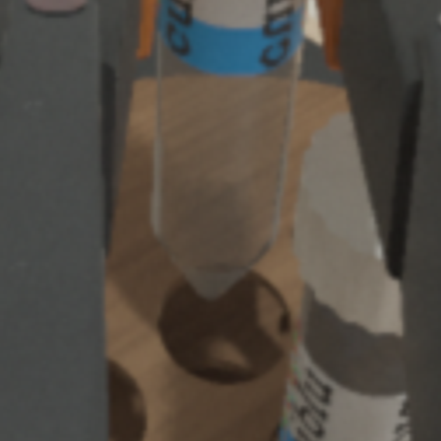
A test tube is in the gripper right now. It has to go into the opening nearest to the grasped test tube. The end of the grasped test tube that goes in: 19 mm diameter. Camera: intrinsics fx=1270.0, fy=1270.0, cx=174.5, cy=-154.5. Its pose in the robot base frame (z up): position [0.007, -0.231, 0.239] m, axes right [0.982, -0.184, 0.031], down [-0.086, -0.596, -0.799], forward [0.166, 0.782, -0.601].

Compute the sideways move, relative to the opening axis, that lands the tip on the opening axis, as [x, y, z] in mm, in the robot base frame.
[2.4, -1.9, 0.0]
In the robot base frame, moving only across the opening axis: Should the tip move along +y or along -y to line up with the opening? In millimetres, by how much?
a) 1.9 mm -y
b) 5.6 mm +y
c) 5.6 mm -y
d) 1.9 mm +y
a
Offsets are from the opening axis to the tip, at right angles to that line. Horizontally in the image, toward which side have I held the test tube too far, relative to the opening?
The left.
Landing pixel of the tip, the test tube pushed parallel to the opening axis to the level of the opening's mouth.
(207, 313)
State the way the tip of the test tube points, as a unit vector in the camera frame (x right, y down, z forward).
[-0.03, 0.80, 0.60]
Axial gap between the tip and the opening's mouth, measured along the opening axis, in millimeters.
7.6 mm
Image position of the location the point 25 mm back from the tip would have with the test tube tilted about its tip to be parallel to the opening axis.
(218, 184)
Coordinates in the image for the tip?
(210, 285)
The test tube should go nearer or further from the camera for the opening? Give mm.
Nearer, 1.1 mm.
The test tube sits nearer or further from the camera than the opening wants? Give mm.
Further, 1.1 mm.
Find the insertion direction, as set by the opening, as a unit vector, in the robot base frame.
[0.00, 0.00, -1.00]
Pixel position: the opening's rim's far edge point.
(229, 263)
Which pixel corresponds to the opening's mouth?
(224, 321)
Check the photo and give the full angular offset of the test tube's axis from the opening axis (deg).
0
